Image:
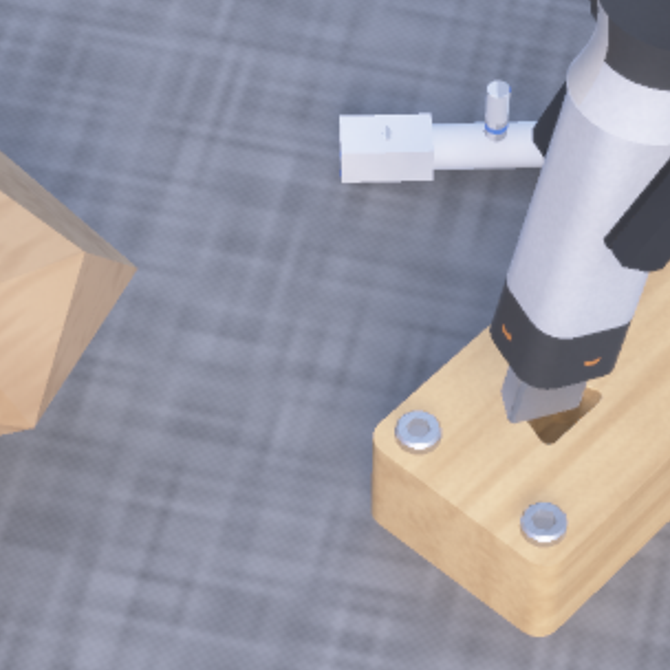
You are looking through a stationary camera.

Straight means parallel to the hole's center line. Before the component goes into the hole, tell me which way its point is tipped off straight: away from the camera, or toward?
Toward
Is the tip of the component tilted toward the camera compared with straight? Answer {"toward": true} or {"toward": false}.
{"toward": true}
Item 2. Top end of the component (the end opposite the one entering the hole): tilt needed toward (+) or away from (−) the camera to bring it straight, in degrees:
8°
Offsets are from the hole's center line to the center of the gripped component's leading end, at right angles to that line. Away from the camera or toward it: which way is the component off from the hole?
toward
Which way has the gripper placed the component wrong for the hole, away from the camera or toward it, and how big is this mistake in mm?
Toward the camera, 14.8 mm.
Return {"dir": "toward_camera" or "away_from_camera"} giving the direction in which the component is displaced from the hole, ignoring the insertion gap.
{"dir": "toward_camera"}
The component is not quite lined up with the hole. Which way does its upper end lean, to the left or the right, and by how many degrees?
To the right, 10°
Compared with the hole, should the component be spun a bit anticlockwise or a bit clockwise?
anticlockwise
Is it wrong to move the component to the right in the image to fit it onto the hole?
No
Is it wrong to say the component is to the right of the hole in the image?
Yes
